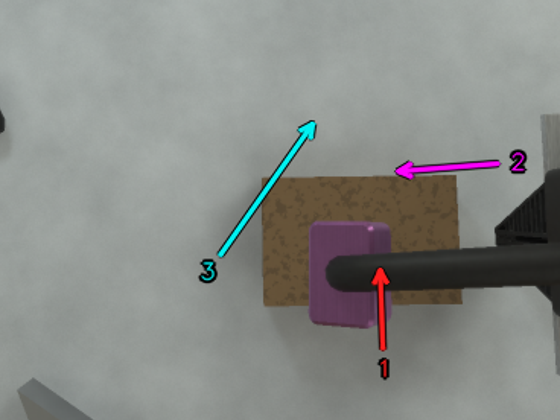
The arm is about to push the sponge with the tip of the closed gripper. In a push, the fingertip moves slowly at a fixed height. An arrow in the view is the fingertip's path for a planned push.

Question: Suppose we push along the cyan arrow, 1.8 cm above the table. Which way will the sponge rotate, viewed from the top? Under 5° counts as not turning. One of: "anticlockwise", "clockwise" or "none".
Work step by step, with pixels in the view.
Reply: The push goes from [220, 254] to [312, 123].
In the view, it goes mostly up.
The center of mass is at [357, 239].
The push's line passes left of the center of mass.
Pushing up, left of the center of mass, turns it clockwise.
Answer: clockwise
